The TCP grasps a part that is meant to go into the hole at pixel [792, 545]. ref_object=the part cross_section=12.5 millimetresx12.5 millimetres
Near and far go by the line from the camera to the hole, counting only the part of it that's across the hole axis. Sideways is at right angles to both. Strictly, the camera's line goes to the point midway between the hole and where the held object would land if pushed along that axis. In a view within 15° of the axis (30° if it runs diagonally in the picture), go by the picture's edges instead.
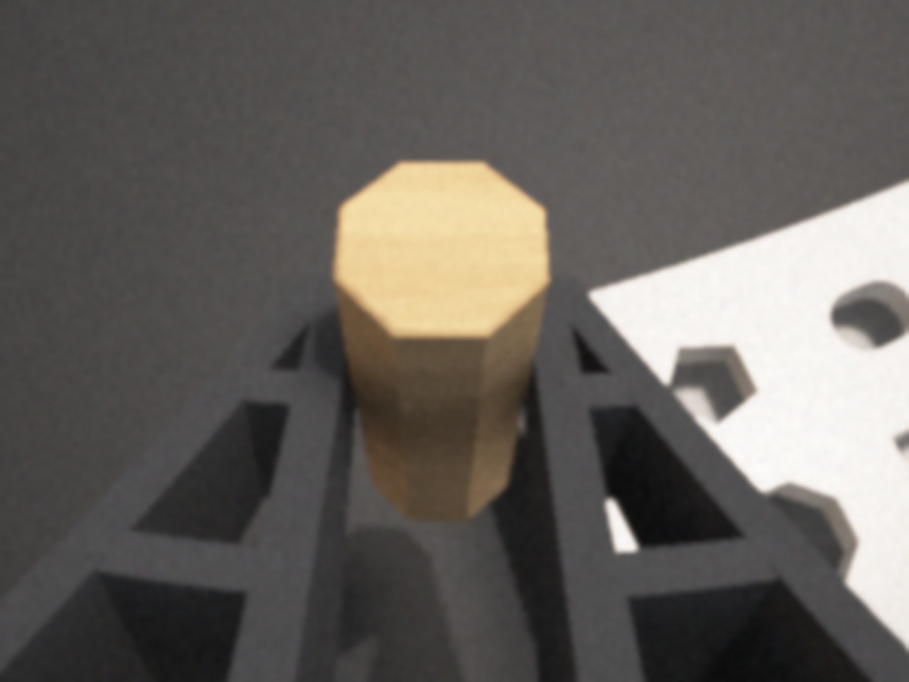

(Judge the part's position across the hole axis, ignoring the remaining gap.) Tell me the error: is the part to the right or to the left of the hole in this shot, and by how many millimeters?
To the left, 35 millimeters
